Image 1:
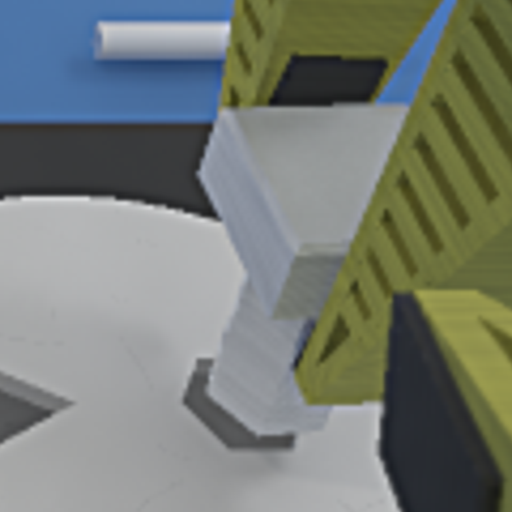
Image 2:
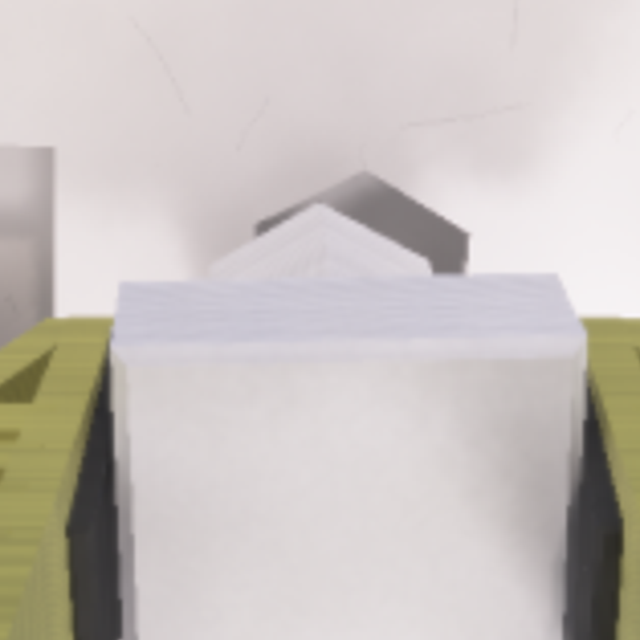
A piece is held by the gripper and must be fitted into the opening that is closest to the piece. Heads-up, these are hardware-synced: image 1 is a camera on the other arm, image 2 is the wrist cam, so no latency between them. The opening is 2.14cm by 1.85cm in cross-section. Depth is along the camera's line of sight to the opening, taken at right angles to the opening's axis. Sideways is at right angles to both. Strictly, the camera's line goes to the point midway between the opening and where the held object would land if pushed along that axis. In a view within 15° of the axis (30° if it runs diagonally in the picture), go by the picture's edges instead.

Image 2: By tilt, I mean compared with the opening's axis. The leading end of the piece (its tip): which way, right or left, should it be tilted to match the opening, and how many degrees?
Right, 2°
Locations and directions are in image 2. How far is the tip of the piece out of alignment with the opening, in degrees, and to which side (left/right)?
2 degrees, left
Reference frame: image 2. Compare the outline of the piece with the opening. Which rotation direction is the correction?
Clockwise
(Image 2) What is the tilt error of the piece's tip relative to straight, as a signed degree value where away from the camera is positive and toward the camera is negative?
+3°
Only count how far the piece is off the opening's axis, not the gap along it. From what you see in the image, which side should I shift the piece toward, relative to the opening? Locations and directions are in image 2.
The right
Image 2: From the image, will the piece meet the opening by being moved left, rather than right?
No
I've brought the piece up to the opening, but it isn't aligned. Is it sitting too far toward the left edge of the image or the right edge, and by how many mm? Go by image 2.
The left edge, 4 mm
